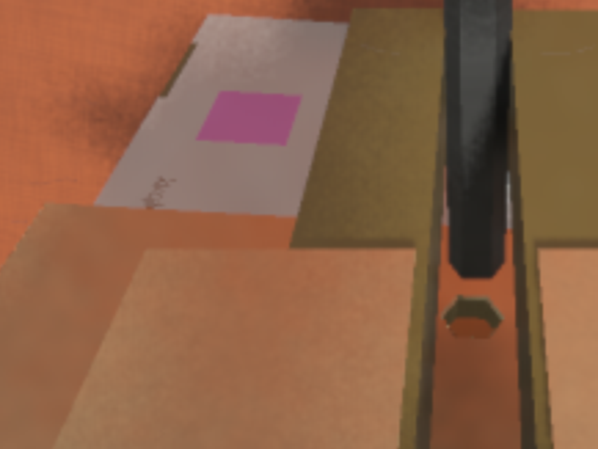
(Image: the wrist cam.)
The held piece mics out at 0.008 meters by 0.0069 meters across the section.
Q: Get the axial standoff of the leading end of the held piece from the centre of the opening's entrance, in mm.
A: 7 mm
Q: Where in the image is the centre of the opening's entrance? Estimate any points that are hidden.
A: (472, 316)
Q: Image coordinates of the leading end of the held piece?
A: (476, 262)
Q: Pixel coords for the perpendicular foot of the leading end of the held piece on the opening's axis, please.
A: (476, 279)
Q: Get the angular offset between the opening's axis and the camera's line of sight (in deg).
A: 45°
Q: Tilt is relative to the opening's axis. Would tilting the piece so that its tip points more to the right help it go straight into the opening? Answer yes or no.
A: no
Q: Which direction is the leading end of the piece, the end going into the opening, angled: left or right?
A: right
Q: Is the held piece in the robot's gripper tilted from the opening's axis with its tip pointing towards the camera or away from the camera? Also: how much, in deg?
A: Away, 2°
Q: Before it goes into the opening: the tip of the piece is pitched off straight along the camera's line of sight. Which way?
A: Away from the lens
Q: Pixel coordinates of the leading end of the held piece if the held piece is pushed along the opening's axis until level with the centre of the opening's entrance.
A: (473, 298)
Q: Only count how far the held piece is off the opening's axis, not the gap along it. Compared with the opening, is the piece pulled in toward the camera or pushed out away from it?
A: Pushed out
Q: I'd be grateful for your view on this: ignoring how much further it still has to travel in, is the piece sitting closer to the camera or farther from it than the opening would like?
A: farther
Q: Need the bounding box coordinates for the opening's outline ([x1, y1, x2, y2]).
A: [444, 297, 500, 336]
